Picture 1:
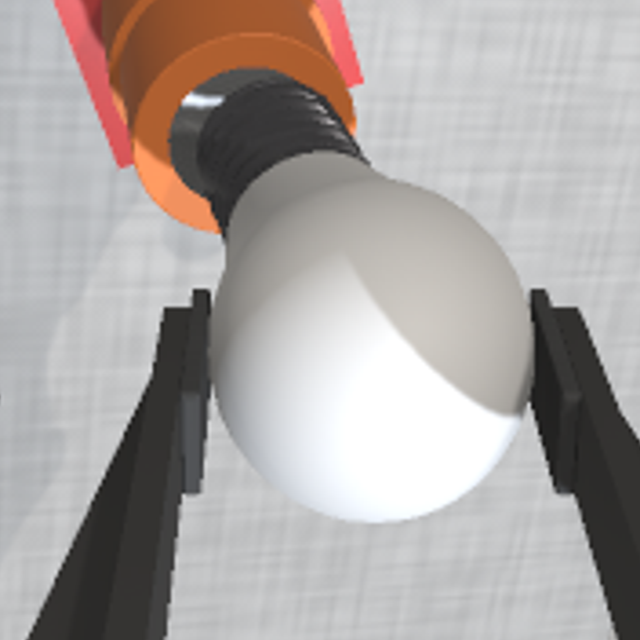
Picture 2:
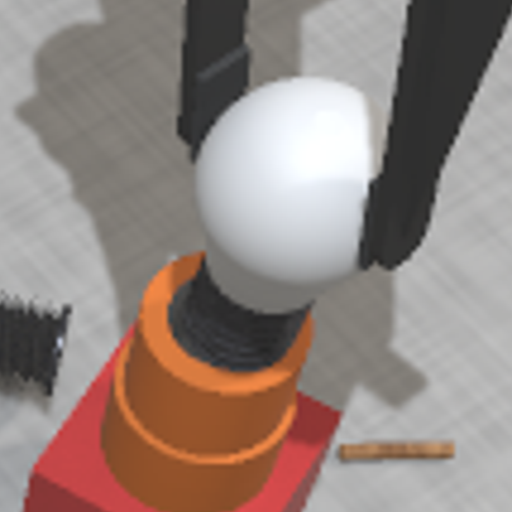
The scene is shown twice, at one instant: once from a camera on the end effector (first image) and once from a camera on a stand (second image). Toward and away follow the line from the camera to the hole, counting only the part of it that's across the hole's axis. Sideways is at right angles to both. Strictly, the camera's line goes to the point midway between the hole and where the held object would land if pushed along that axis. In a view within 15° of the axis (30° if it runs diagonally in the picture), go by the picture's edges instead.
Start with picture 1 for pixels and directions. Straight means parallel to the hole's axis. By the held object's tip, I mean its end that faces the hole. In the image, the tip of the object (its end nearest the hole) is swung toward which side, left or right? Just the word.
left
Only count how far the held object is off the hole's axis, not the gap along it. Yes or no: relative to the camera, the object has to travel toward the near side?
Yes
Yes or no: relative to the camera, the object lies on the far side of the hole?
Yes
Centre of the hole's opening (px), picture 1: [246, 137]
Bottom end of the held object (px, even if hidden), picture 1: [267, 144]
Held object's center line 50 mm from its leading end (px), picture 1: [361, 326]
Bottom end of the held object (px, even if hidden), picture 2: [237, 325]
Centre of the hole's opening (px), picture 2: [226, 319]
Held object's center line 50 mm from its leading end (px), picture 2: [296, 196]
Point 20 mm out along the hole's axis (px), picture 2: [243, 266]
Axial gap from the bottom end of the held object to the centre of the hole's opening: 2.0 mm
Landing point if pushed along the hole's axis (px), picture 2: [235, 330]
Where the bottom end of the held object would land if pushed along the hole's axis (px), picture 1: [265, 138]
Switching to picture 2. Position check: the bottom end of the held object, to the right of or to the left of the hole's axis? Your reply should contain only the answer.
Right
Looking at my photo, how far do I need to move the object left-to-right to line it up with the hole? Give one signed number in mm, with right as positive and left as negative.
-2.6 mm
